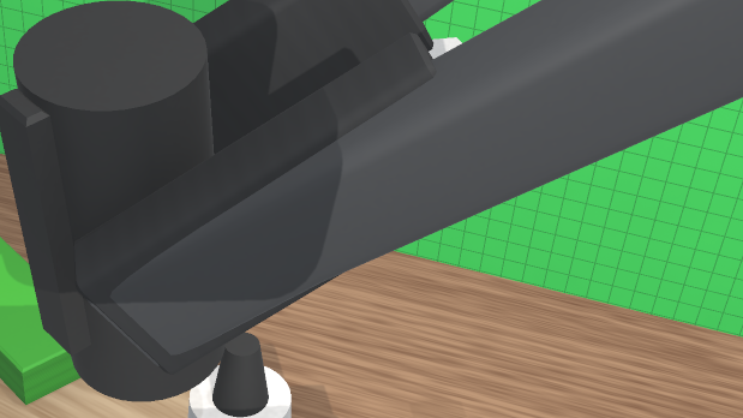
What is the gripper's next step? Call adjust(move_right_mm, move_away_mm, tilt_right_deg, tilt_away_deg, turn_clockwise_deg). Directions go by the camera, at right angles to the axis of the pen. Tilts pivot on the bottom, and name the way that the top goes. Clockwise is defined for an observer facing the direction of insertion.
adjust(11.0, 1.4, 4, 5, 0)
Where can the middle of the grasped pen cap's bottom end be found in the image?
(149, 343)
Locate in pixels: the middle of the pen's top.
(242, 343)
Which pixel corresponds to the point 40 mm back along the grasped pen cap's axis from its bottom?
(113, 66)
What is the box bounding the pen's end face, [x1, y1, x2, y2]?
[224, 332, 259, 356]
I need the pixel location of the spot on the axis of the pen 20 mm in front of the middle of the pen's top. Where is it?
(247, 212)
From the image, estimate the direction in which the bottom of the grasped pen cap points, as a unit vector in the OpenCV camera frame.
[-0.07, 0.72, 0.69]
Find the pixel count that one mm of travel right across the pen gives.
8.3
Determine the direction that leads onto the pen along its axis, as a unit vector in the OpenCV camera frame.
[-0.12, 0.78, 0.61]
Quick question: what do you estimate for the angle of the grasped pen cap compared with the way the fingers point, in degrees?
59°
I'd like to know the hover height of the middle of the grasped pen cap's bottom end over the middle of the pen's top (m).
0.0015 m
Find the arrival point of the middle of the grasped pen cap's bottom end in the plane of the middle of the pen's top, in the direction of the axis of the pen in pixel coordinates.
(149, 353)
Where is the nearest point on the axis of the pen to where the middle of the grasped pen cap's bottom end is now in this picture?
(242, 334)
